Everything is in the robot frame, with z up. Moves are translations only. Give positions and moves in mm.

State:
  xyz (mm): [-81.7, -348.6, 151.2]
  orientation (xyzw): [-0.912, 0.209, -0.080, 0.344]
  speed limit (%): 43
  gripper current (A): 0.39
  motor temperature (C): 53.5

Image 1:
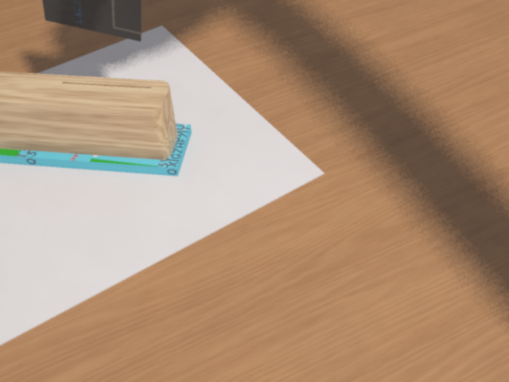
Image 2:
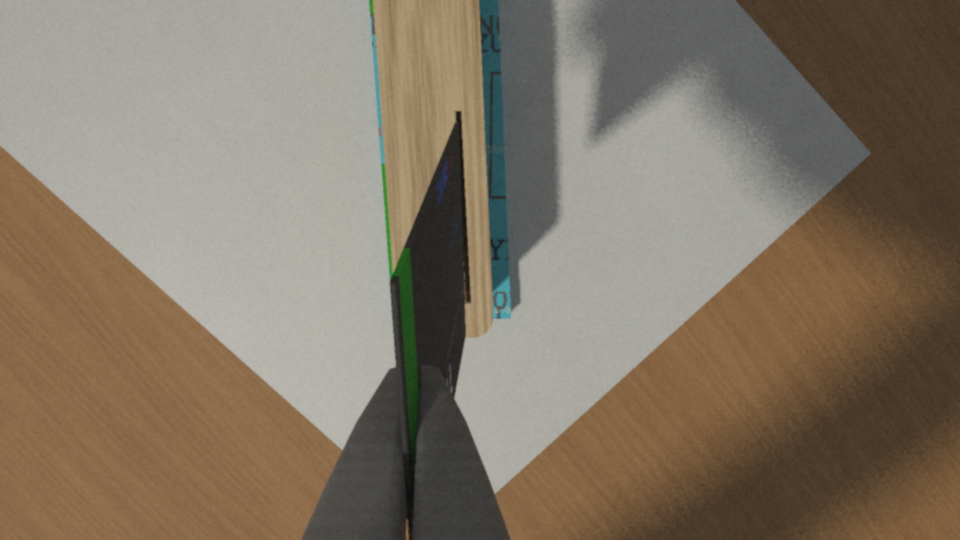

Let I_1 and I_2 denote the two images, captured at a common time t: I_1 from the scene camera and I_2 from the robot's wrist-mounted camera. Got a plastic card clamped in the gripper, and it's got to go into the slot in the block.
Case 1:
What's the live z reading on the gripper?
151.2
